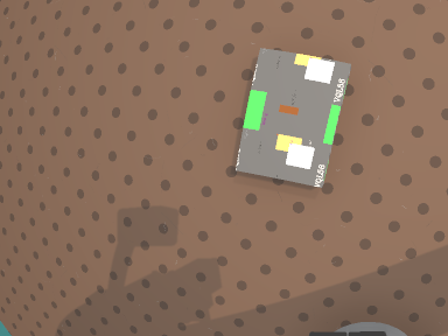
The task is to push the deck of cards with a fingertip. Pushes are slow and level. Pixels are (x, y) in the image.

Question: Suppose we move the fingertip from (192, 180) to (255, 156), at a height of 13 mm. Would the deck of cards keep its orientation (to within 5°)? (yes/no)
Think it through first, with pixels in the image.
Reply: In the image, it goes mostly right.
The center of mass is at (292, 116).
The push's line passes below the center of mass.
Pushing right, below the center of mass, turns it counterclockwise.
Answer: no
